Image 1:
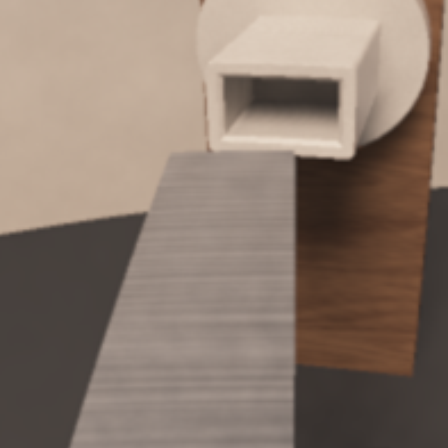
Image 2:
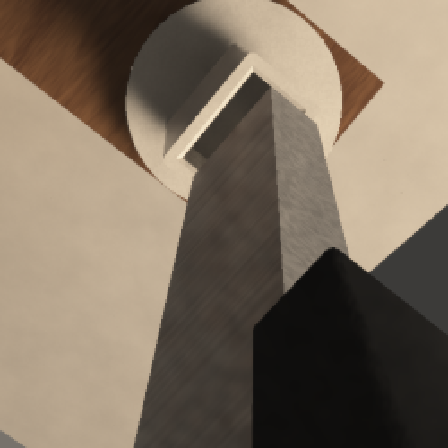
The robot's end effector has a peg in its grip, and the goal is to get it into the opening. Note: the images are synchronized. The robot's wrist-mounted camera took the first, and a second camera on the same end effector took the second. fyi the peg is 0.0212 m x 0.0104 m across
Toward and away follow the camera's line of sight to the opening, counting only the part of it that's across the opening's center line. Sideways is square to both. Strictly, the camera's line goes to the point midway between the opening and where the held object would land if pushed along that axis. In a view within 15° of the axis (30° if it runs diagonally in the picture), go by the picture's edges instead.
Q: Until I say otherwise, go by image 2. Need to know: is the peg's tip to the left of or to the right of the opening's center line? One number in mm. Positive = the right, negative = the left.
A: -1
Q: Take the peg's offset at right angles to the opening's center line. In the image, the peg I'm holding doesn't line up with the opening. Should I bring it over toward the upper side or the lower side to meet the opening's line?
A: lower
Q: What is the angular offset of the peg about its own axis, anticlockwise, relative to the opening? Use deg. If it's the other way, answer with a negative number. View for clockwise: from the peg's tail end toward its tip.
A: 0.0
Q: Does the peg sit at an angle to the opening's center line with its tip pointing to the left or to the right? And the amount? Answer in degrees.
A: Right, 5.7°
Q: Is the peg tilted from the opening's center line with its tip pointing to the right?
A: Yes
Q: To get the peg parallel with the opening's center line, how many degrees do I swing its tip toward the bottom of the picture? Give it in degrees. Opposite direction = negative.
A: +8.6
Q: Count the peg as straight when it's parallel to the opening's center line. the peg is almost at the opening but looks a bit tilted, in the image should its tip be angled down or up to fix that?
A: its tip should be angled down.
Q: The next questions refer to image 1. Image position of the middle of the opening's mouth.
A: (279, 109)
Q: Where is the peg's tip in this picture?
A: (233, 177)
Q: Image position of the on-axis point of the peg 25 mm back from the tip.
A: (223, 236)
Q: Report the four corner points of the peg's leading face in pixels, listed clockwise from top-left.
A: (170, 152), (294, 149), (294, 204), (174, 206)
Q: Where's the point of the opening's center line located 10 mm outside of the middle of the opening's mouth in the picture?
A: (270, 124)
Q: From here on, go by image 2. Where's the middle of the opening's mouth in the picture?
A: (241, 134)
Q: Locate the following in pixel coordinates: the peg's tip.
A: (254, 150)
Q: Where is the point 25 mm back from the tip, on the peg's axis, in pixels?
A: (253, 203)
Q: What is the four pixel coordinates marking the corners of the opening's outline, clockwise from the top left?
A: (253, 71), (301, 110), (230, 196), (182, 158)
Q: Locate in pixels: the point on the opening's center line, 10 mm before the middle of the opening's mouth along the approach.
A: (245, 141)
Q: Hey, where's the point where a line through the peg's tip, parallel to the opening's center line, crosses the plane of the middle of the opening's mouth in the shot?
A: (239, 123)
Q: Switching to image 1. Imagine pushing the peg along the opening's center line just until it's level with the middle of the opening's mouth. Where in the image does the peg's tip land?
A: (273, 118)
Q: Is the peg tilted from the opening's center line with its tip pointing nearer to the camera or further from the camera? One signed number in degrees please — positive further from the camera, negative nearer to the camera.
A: +6.4
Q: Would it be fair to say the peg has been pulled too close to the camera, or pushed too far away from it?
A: pushed
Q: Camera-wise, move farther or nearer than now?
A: Nearer
